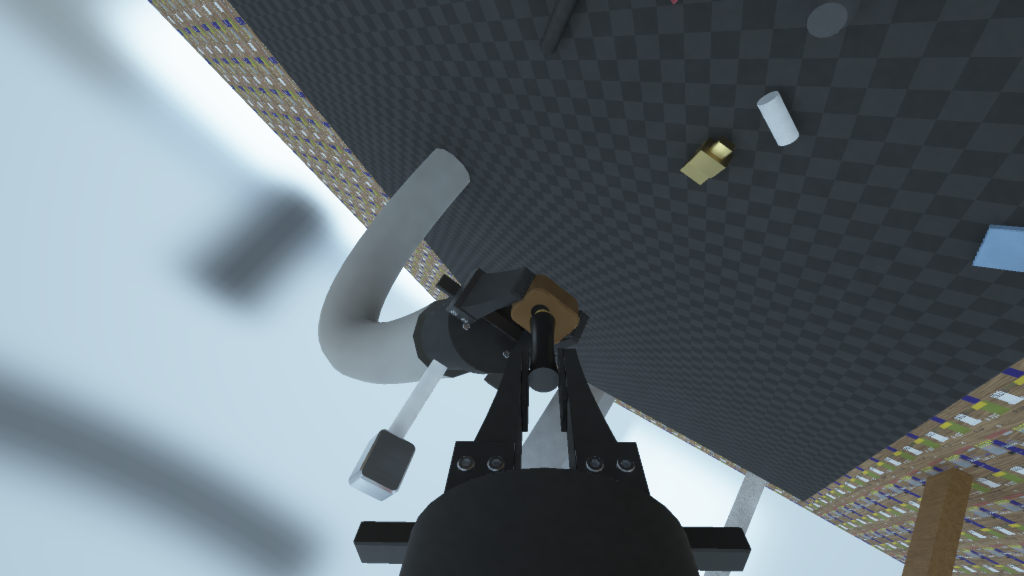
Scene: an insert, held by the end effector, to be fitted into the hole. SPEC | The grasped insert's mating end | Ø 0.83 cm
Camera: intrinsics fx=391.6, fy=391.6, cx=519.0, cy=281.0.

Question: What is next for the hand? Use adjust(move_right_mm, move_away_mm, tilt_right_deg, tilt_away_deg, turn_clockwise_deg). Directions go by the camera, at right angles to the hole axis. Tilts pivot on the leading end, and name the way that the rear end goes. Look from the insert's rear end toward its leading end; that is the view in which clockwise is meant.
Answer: adjust(-1.3, -0.7, -3, 1, 0)
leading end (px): (542, 316)
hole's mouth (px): (540, 312)
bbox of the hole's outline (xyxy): [530, 304, 549, 320]
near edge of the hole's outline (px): (540, 304)
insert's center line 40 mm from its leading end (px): (543, 368)
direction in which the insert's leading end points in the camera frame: [0.04, -0.46, 0.89]
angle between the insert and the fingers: 0 degrees
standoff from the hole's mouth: 2.2 mm
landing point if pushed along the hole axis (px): (542, 313)
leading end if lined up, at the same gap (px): (539, 314)
